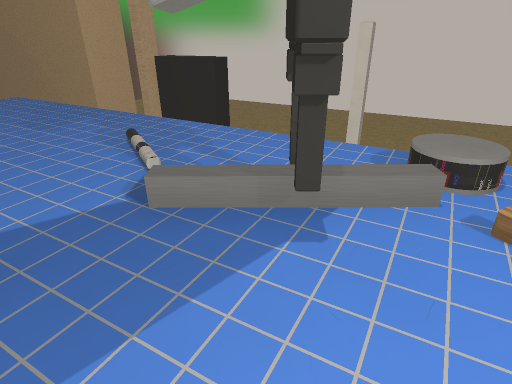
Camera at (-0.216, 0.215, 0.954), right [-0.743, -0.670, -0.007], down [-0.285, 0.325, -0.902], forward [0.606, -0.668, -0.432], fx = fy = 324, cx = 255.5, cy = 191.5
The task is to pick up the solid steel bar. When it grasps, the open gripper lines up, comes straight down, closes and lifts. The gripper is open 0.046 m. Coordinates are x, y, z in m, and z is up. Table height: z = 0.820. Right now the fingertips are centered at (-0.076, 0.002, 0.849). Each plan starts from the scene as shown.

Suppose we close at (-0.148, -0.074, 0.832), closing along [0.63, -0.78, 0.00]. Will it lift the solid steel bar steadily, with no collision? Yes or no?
No

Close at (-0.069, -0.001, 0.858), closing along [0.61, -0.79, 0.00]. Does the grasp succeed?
No
